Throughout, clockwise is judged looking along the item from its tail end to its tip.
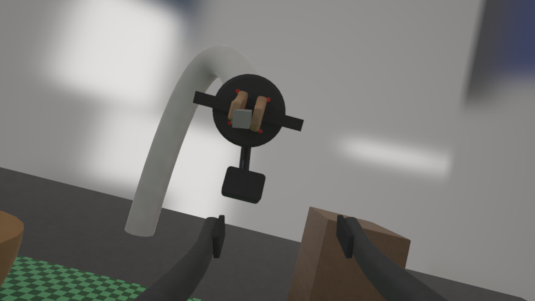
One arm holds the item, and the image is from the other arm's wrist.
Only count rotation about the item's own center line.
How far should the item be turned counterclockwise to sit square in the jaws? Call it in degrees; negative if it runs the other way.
10
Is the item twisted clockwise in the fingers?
Yes
